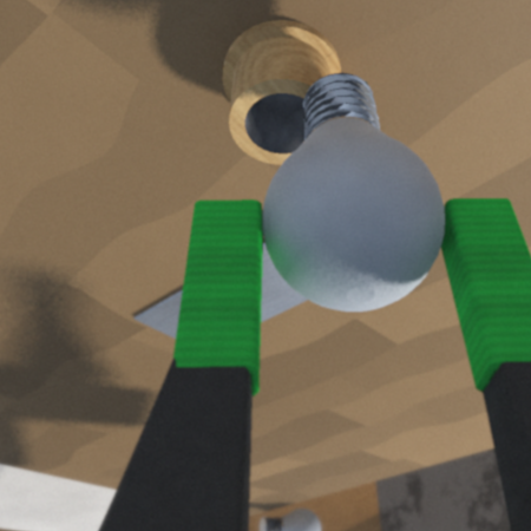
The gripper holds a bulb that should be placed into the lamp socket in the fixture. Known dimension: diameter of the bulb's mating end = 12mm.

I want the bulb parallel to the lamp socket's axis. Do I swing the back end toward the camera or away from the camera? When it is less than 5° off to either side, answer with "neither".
neither
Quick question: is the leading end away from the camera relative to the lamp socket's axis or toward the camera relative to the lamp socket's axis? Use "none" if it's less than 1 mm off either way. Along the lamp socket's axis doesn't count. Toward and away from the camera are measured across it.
Toward
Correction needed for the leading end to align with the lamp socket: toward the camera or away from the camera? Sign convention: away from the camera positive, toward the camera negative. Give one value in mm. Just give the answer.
5.3
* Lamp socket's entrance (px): (282, 125)
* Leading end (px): (338, 102)
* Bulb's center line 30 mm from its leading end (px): (354, 241)
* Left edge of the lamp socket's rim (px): (245, 127)
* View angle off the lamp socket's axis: 38°
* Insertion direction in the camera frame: [-0.03, -0.76, 0.64]
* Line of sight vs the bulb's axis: 36°
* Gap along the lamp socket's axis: 1.7 mm
